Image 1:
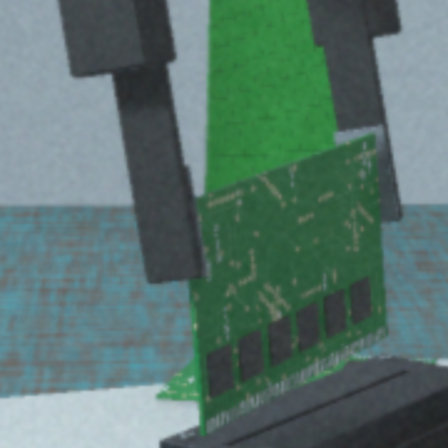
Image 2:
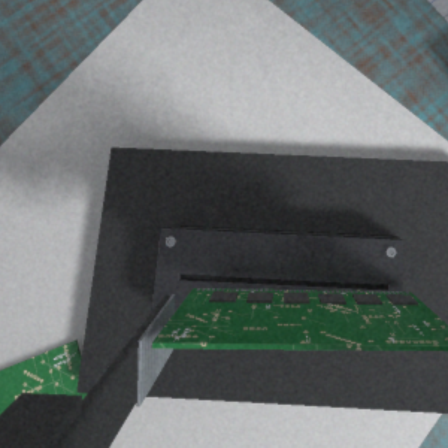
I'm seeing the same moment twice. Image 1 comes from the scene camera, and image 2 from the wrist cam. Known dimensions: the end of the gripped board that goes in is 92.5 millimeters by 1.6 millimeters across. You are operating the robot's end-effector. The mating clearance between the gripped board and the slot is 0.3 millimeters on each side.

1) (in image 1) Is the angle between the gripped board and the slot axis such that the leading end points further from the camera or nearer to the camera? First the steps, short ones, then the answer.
If it were straight, the gripped board would be seen about 74° from end-on
It's seen about 71° from end-on
Its back end leans 74 - 71 = 3° nearer to the camera, so its leading end points further from the camera
Answer: further

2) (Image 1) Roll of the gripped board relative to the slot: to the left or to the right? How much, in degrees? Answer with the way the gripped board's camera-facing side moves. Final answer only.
right, 1 degree

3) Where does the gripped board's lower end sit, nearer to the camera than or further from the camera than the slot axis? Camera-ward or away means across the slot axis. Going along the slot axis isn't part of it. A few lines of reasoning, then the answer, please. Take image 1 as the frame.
Leading end at (301, 382), slot at (323, 404)
Gap along the axis ≈ 8.9 mm
Pushed straight in, it lands at (300, 411)
Its miss has a component of 6.5 px nearer to the camera
Scale that way ≈ 0.99 px/mm
Offset = 6.5 / 0.99 = 6.6 mm
Answer: nearer

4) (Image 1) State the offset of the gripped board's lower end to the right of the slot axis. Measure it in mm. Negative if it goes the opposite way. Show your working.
Leading end at (301, 382), slot at (323, 404)
Gap along the axis ≈ 8.9 mm
Pushed straight in, it lands at (300, 411)
Its miss has a component of 23.6 px to the left
Scale that way ≈ 3.37 px/mm
Offset = 23.6 / 3.37 = 7.0 mm
Answer: -7.0
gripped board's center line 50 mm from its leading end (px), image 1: (289, 221)
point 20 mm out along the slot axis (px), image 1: (326, 340)
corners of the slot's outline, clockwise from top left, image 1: (226, 442), (403, 370), (408, 371), (233, 444)
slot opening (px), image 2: (283, 282)
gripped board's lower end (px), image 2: (303, 291)
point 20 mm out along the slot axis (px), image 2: (279, 290)
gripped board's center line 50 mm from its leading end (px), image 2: (311, 328)
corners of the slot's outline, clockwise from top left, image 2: (183, 274), (384, 284), (384, 290), (182, 280)
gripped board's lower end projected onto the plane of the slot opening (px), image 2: (304, 288)
